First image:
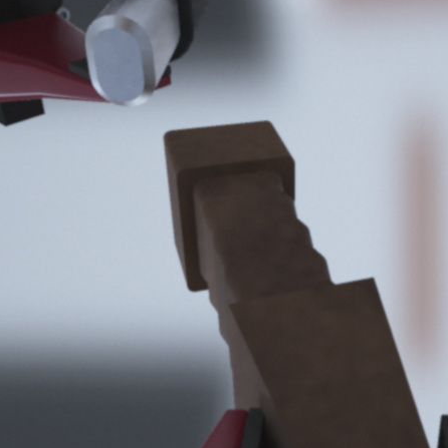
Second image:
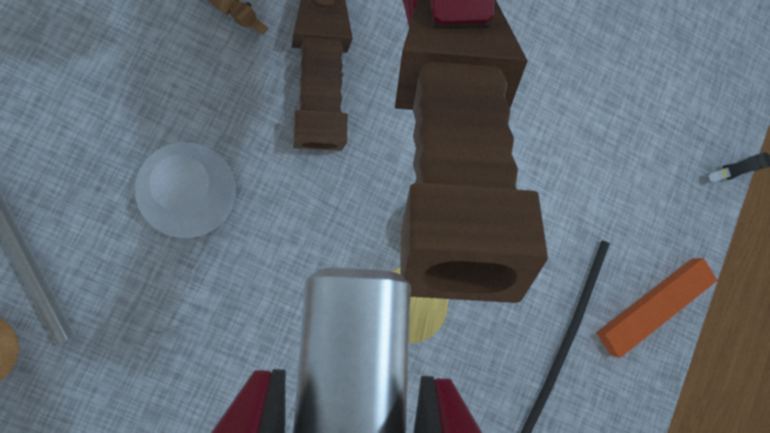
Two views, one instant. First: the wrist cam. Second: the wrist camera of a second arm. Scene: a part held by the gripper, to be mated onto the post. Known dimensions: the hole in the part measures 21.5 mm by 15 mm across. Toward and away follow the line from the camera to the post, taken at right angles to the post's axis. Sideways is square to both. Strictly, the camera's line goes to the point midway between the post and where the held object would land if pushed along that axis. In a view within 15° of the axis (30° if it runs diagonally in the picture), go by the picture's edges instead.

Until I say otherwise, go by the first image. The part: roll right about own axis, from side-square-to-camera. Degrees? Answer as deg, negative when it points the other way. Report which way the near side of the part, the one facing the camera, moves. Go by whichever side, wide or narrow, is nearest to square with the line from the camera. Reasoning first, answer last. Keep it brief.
Across its leading end, its midline runs from (168, 192) to (273, 178)
Square to the camera, that would run from (172, 204) to (271, 166)
So it's rolled about 16° right
=> 16

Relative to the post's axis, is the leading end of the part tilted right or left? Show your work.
Leading end at (222, 185)
50 mm back along its center line: (282, 327)
If it were straight, that would be at (187, 335)
The difference has a component of 85.4 px right
At about 5.9 px/mm, that's 85.4 / 5.9 = 14.5 mm
Its back end leans asin(14.5 / 50) = 17° that way, so its leading end points left
=> left

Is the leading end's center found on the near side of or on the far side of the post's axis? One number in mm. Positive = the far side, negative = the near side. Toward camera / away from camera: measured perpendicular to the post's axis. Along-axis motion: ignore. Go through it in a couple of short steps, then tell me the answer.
The first image: leading end at (222, 185), post at (118, 65)
The second image: leading end at (469, 278), post at (358, 273)
Let g be the gap along the axis, d the offset away from the first image's camera, and s the offset to the right in the first image
s ≈ 28.7 mm
In the first image it looks 10.0 mm out along the axis: 0.44 g + 0.88 d - 0.18 s = 10.0
In the second image it looks 0.2 mm out along the axis: 0.99 g + 0.07 d - 0.16 s = 0.2
Solving: g = 3.8 mm, d = 15.4 mm
=> 15.4

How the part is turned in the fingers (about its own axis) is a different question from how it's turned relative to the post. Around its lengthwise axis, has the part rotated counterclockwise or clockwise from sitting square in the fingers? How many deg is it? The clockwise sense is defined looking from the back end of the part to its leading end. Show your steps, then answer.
Across its leading end, its midline runs from (168, 192) to (273, 178)
Square in the fingers, that would run from (168, 192) to (273, 178)
So it's rolled about 0°
=> 0°
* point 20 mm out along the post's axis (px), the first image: (93, 105)
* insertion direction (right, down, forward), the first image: [-0.07, -0.55, 0.83]
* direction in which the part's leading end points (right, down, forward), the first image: [-0.37, -0.54, 0.76]
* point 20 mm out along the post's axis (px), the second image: (364, 173)
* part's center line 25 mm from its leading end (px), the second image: (464, 189)
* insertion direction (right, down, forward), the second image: [-0.04, 0.96, -0.27]
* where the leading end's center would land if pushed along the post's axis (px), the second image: (469, 294)
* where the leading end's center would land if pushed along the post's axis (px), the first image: (224, 177)
